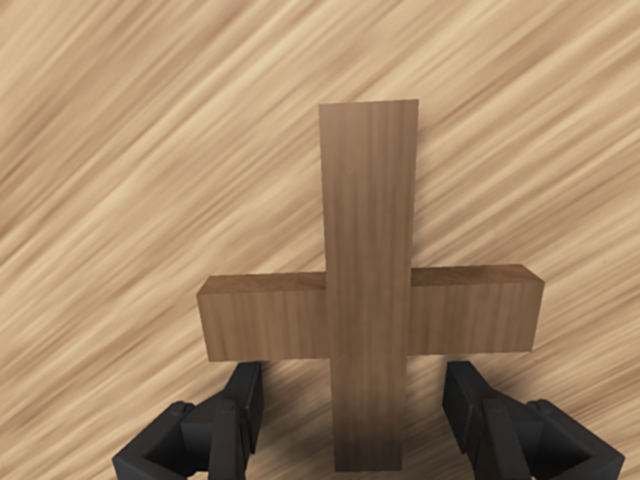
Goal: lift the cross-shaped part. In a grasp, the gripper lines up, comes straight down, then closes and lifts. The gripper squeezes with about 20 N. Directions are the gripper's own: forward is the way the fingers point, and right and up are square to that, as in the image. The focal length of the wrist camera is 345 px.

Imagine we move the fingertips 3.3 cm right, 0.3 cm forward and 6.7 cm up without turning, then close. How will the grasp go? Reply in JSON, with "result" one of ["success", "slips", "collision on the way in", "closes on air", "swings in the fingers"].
{"result": "collision on the way in"}
